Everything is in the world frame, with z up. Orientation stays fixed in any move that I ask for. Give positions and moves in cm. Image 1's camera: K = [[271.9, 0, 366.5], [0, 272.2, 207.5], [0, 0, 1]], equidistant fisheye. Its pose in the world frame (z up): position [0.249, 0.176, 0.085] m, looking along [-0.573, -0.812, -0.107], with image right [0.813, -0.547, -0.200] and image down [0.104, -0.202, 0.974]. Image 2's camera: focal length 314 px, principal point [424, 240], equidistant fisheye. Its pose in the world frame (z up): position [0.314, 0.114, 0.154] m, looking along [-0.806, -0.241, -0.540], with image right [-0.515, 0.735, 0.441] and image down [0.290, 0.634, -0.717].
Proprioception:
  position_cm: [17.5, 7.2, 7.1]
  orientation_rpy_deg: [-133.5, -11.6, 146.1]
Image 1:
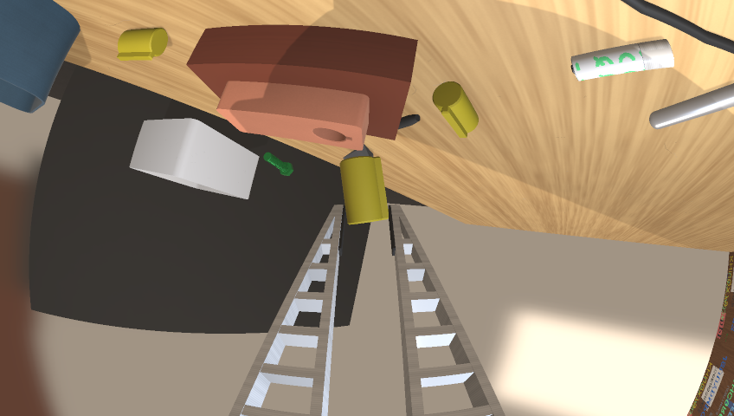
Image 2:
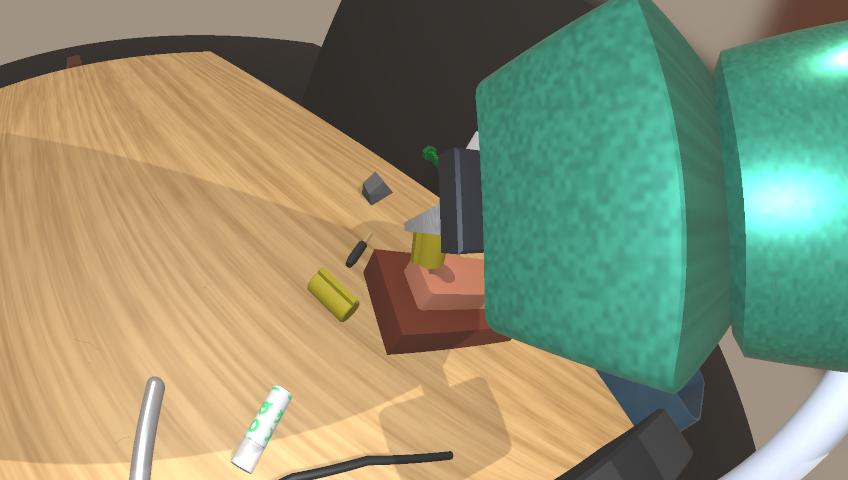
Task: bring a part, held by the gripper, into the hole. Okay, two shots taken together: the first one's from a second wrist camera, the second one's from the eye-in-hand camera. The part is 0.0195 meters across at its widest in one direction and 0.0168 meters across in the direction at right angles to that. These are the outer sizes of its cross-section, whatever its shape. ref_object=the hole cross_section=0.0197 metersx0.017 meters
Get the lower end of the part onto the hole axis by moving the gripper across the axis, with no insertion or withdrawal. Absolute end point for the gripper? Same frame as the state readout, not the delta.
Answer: [16.1, 8.1, 7.1]
